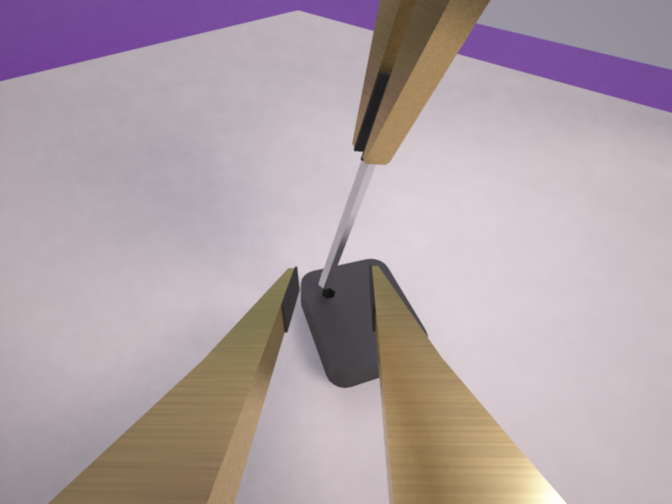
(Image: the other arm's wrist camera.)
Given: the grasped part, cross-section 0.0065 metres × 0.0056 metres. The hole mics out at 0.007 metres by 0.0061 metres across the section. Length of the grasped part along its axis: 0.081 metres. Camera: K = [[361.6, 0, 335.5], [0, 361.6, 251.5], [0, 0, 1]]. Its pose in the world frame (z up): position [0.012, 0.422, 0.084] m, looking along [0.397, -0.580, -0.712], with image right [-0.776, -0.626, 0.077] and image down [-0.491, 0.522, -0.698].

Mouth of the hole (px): (328, 293)
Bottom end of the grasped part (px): (324, 284)
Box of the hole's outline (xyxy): [322, 287, 334, 298]
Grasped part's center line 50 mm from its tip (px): (353, 202)
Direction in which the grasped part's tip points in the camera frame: [-0.26, 0.72, 0.64]

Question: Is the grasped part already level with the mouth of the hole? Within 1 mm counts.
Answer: No
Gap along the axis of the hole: 5.2 mm
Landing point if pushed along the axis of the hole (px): (323, 290)

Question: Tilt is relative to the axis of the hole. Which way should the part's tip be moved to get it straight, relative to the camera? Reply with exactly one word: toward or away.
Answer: away

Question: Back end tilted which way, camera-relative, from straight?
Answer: Away from the camera.

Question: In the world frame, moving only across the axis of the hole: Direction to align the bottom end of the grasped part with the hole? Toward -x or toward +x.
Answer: -x

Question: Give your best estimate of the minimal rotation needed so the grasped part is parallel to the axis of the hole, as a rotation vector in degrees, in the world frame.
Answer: [-10, 6, 0]

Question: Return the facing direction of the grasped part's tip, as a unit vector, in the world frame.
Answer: [0.10, 0.17, -0.98]

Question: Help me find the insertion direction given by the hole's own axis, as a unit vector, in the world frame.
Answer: [0.00, 0.00, -1.00]

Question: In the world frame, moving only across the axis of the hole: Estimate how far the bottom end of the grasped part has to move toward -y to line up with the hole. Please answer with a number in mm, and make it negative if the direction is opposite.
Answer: +0.6

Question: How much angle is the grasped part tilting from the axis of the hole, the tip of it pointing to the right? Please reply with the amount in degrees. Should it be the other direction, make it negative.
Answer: -11

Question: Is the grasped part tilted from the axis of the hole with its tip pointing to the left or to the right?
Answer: Left
